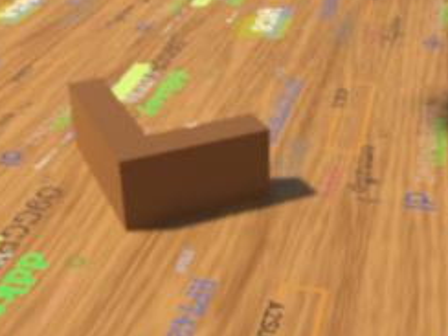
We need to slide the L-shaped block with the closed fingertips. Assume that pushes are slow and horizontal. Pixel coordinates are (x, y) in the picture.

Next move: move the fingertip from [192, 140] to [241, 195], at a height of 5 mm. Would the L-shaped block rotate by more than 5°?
Yes.
